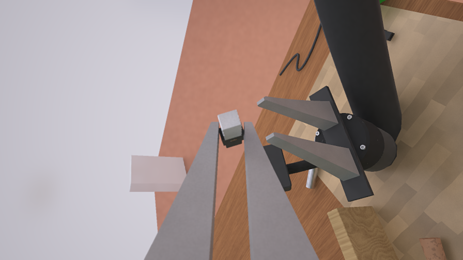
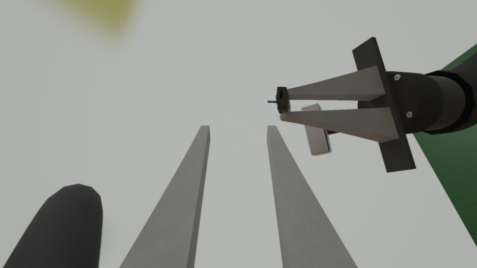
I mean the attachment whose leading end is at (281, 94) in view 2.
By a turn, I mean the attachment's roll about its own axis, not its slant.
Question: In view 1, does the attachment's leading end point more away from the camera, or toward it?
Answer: away
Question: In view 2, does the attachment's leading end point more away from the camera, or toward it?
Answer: toward
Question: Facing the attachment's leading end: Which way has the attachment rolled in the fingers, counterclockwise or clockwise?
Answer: clockwise
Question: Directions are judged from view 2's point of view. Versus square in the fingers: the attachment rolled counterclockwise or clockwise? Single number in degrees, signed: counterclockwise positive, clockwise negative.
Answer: -17
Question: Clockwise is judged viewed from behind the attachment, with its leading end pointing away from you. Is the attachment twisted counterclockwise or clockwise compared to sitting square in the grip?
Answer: counterclockwise
